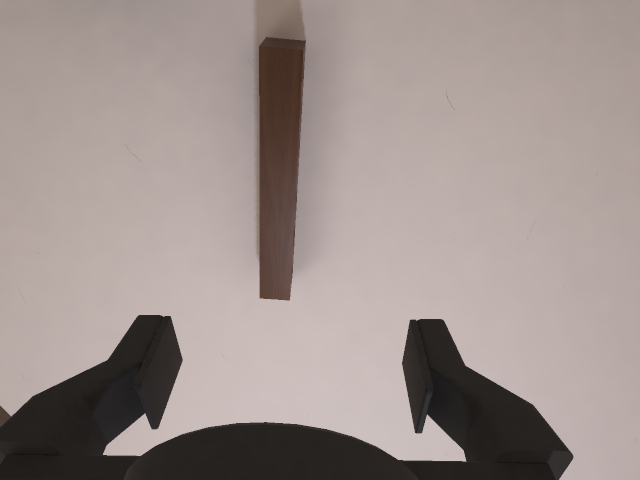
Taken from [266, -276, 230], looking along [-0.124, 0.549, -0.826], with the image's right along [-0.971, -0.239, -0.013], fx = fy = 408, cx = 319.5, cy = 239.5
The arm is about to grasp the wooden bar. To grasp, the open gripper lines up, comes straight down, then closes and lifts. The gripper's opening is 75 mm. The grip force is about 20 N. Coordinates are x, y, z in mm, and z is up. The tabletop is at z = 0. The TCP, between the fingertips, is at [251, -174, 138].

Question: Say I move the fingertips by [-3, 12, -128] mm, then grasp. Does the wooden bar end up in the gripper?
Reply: Yes

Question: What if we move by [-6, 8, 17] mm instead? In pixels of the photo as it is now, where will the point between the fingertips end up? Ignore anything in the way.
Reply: [300, 402]

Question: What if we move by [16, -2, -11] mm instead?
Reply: [250, 303]

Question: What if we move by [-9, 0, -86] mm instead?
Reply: [321, 213]

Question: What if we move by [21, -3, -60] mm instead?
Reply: [255, 222]

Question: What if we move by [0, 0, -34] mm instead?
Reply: [297, 275]

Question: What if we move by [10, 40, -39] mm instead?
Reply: [258, 328]

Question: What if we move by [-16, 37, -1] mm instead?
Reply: [312, 410]

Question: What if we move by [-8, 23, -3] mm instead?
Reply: [301, 379]
